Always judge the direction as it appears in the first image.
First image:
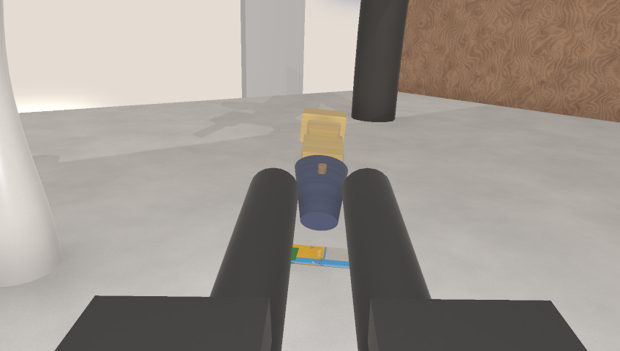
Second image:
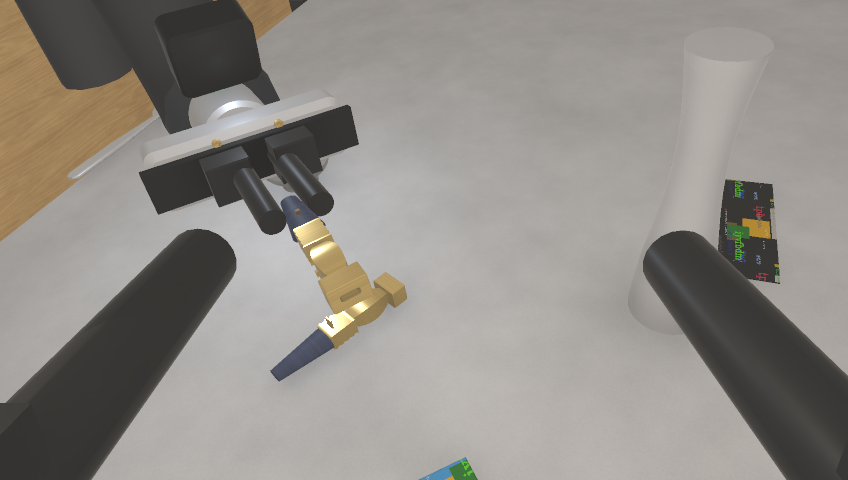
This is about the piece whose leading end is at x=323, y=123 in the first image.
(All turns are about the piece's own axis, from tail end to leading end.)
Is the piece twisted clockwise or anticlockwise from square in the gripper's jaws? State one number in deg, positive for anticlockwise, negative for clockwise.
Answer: -5
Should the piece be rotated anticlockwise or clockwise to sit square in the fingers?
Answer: anticlockwise
